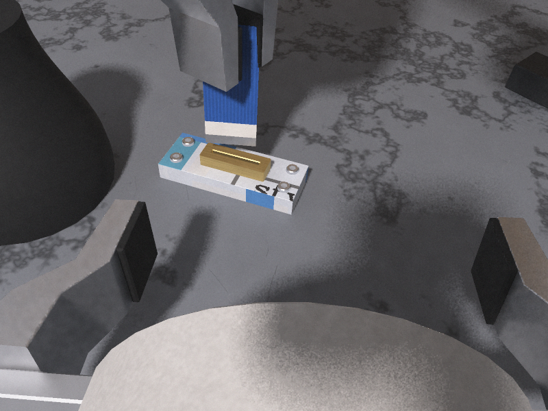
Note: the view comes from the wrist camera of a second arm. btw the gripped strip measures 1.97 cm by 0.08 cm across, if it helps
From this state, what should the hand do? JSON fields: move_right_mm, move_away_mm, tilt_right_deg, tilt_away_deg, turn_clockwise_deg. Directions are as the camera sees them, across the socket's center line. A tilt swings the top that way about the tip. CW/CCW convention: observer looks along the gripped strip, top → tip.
{"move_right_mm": 1.6, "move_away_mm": -0.7, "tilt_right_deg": -1, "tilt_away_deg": -2, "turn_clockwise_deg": 16}

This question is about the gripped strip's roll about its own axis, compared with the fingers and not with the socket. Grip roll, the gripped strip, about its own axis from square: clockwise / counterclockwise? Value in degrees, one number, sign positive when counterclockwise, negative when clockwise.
32

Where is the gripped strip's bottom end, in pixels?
(230, 143)

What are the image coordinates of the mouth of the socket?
(235, 157)

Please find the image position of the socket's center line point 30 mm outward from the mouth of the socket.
(234, 93)

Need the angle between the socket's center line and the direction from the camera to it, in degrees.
49

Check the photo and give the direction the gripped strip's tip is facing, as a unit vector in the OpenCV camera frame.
[-0.06, 0.71, 0.70]

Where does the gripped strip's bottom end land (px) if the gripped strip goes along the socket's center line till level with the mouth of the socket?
(231, 155)
